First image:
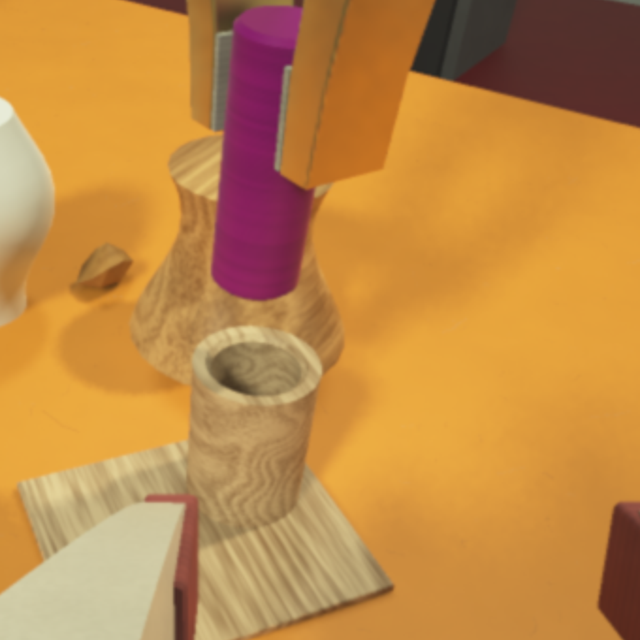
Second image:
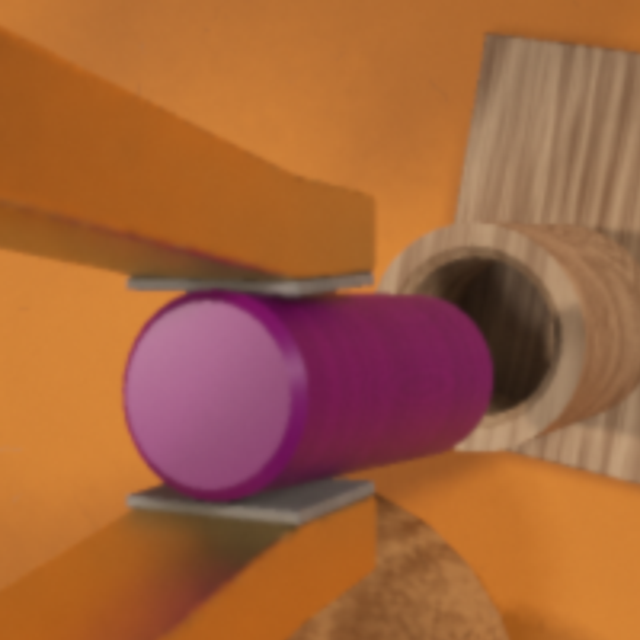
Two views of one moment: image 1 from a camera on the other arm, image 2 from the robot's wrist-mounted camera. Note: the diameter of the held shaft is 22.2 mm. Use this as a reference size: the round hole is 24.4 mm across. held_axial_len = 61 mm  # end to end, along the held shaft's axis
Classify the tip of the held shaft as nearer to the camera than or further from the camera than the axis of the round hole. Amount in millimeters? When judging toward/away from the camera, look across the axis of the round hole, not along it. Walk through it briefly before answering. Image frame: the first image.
The first image: tip at [254, 278], round hole at [256, 363]
The second image: tip at [419, 375], round hole at [473, 336]
Let g be the gap along the axis, d the offset away from the first image's camera, and s the offset to the right in the first image
s ≈ -3.1 mm
In the first image it looks 21.1 mm out along the axis: 0.8 g + 0.6 d + 0.01 s = 21.1
In the second image it looks 3.9 mm across the axis (down is positive): 0.64 d - 0.77 s = 3.9
Solving: g = 24.6 mm, d = 2.4 mm
So: further, 2.4 mm
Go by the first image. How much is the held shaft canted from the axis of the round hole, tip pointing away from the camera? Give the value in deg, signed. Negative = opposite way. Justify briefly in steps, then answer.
Tip at [254, 278]
50 mm back along its center line: [281, 77]
If it were straight, that would be at [275, 74]
The difference has a component of 2.9 px nearer to the camera
At about 1.65 px/mm, that's 2.9 / 1.65 = 1.8 mm
Its rear end leans asin(1.8 / 50) = 2° that way, so its tip points further from the camera
So: 2
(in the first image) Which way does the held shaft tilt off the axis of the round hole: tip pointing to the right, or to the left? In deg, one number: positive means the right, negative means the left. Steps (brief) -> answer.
Tip at [254, 278]
50 mm back along its center line: [281, 77]
If it were straight, that would be at [275, 74]
The difference has a component of 6.5 px to the right
At about 4.76 px/mm, that's 6.5 / 4.76 = 1.4 mm
Its rear end leans asin(1.4 / 50) = 2° that way, so its tip points to the left
So: -2
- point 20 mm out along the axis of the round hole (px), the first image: [264, 300]
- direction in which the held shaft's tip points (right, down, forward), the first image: [-0.06, 0.72, 0.69]
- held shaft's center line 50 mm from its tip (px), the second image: [254, 390]
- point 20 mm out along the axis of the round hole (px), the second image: [425, 345]
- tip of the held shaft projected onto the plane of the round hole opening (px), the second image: [478, 362]
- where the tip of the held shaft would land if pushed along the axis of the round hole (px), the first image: [246, 356]
